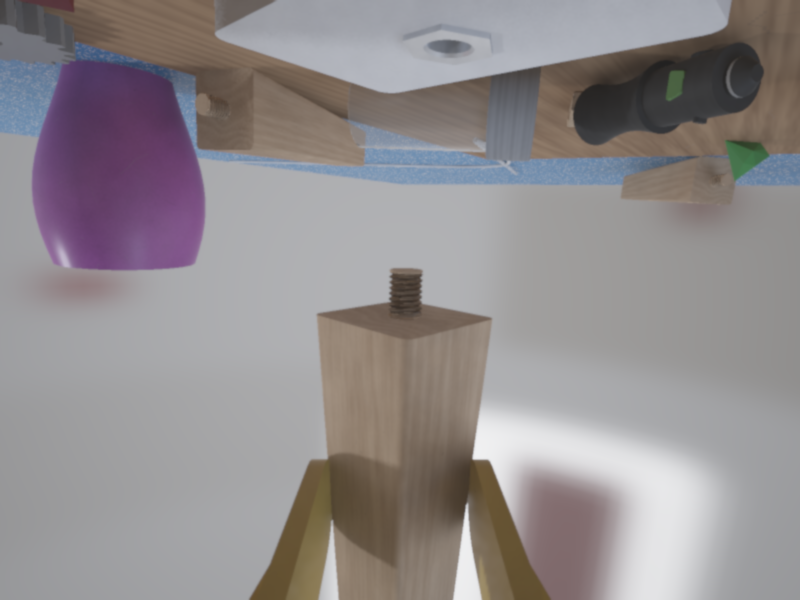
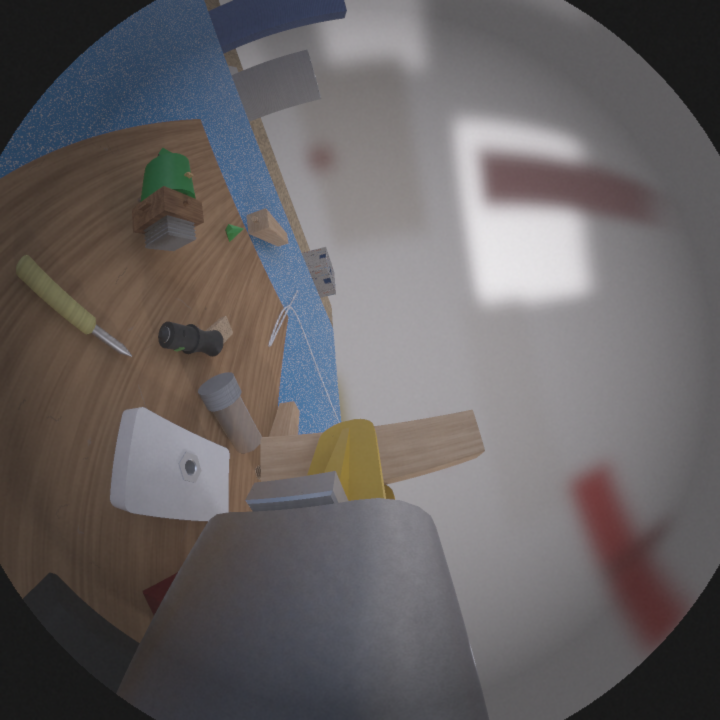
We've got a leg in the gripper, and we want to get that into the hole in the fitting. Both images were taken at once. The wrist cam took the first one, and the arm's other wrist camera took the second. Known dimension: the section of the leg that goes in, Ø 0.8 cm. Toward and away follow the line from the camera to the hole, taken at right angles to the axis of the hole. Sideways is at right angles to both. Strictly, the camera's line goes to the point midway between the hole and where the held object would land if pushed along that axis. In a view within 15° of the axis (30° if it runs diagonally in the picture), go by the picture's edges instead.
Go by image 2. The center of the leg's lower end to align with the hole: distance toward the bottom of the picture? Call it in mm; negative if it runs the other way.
-3
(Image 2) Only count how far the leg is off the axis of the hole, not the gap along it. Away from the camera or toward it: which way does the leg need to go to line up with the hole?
toward
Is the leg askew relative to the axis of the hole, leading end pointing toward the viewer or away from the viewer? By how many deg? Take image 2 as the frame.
Away, 2°
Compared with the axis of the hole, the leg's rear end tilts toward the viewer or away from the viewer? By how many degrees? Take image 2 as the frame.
Toward, 2°
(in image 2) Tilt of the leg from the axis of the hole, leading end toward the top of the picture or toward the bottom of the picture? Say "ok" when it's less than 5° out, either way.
ok
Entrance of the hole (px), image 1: (448, 49)
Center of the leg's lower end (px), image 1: (406, 269)
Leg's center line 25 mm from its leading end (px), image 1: (403, 373)
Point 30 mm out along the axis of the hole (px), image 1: (437, 199)
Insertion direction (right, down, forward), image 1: [0.07, -0.98, -0.19]
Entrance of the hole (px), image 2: (190, 467)
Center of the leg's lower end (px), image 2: (258, 472)
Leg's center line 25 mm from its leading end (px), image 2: (301, 469)
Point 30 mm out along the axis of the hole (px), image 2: (228, 467)
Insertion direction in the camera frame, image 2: [-0.98, 0.19, 0.08]
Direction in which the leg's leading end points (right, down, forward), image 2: [-0.97, 0.22, 0.10]
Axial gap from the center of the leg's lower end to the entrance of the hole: 46 mm
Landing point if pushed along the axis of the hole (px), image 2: (197, 472)
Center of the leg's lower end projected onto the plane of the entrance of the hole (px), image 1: (421, 51)
